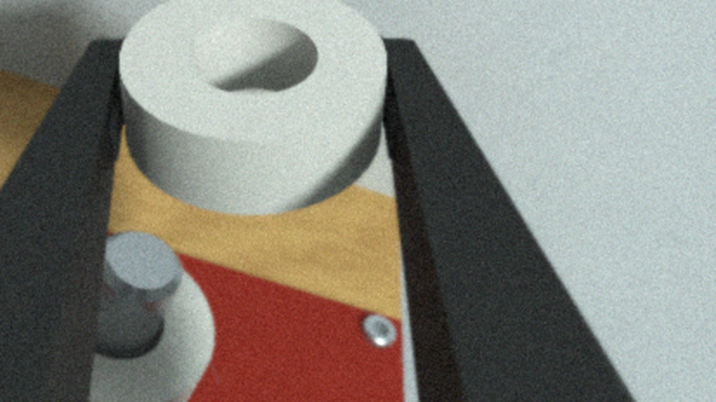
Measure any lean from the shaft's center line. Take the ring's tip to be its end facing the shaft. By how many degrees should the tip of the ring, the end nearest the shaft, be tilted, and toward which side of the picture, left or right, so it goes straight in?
20° to the left
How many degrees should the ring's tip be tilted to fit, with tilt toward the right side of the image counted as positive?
-20°
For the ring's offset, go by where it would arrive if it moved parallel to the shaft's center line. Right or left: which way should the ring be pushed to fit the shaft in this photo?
It should be pushed to the left.
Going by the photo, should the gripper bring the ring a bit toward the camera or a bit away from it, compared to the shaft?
A bit away from the camera, 5 mm.
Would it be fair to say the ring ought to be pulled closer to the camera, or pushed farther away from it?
pushed
